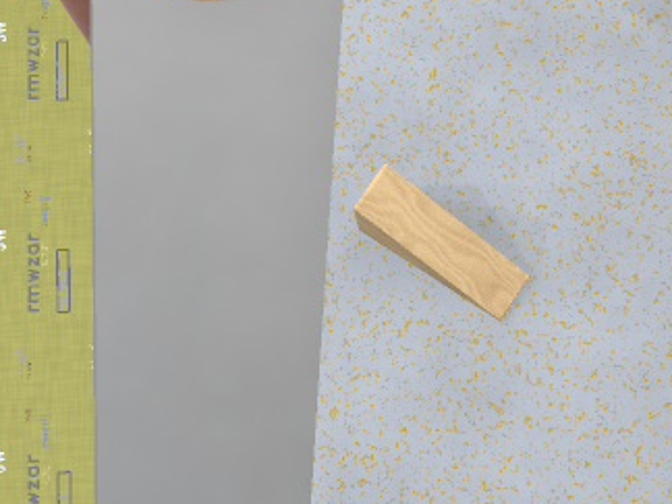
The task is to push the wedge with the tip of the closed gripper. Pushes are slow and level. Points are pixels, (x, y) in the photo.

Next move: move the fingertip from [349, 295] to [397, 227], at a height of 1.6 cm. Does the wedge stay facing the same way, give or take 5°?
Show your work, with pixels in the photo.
In the photo, it goes mostly up.
The center of mass is at [423, 233].
The push's line passes left of the center of mass.
Pushing up, left of the center of mass, turns it clockwise.
Answer: No
